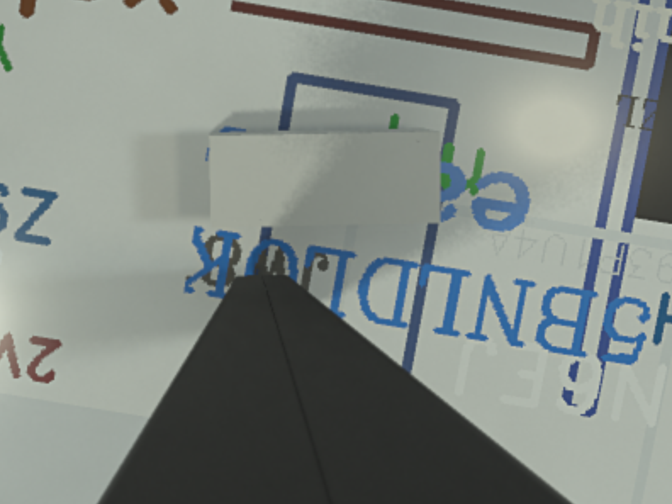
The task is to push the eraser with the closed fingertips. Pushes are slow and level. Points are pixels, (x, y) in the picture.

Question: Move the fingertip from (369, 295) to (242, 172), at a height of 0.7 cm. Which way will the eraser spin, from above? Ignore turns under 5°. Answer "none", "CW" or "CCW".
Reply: CW
